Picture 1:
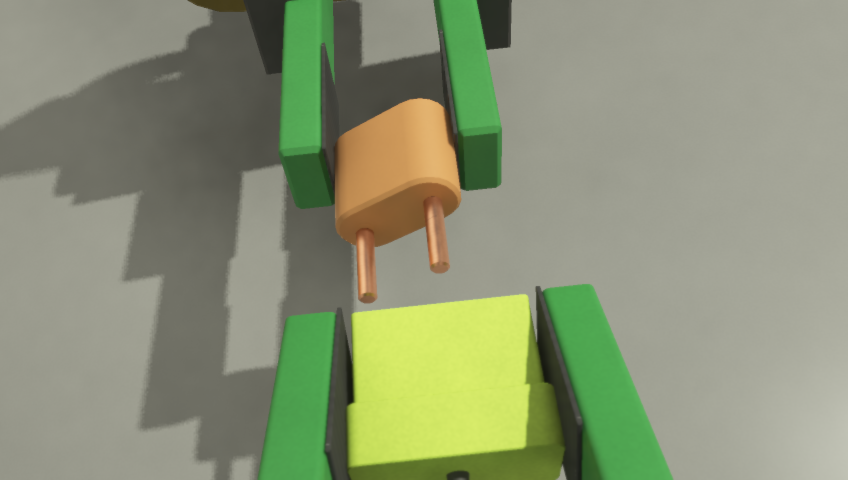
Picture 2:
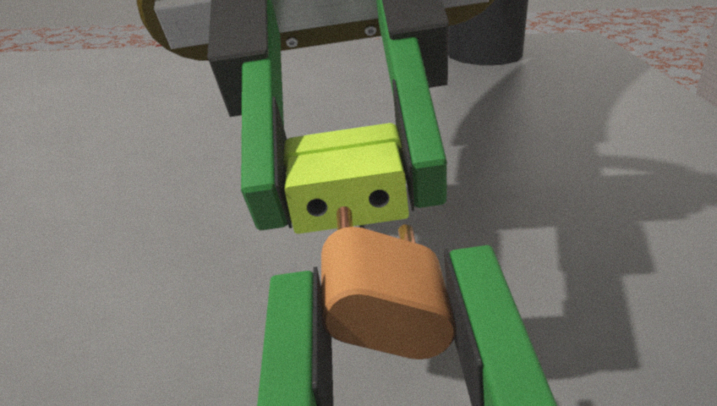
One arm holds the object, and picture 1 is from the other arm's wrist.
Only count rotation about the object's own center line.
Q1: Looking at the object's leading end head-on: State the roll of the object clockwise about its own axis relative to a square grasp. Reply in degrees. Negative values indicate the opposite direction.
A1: -28

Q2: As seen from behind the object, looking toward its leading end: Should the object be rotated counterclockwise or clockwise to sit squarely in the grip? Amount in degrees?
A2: counterclockwise, 28 degrees

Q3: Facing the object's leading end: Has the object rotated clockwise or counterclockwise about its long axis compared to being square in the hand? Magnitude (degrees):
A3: counterclockwise, 28 degrees

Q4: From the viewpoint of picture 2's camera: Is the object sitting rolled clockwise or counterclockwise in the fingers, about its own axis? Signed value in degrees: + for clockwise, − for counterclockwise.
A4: 28
